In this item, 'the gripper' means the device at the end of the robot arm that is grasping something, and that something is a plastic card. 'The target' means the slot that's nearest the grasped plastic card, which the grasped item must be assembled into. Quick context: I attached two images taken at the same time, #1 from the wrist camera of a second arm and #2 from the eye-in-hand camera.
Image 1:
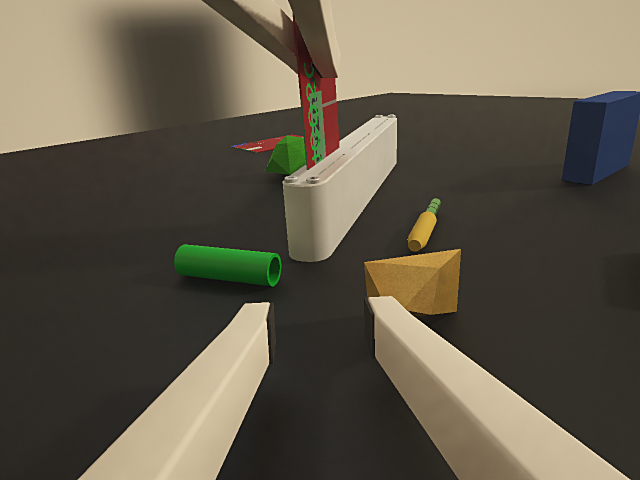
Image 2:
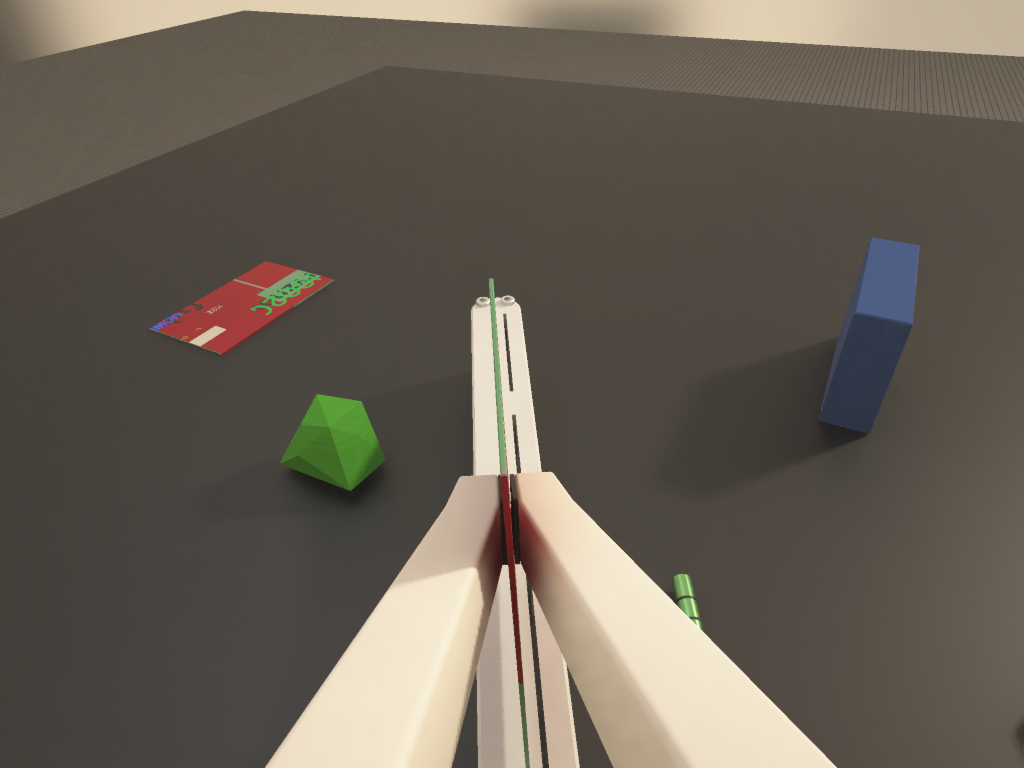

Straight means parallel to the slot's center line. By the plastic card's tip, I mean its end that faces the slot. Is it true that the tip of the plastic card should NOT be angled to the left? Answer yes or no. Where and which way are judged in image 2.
no
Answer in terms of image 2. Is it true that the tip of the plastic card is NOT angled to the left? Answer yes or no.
yes
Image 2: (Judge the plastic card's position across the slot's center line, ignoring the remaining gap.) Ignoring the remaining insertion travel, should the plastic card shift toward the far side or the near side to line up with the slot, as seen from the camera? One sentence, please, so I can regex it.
It should shift toward the near side.
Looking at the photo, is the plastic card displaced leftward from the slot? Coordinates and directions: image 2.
Yes
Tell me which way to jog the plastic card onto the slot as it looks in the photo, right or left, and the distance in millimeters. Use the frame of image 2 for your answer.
Right, 4.1 millimeters
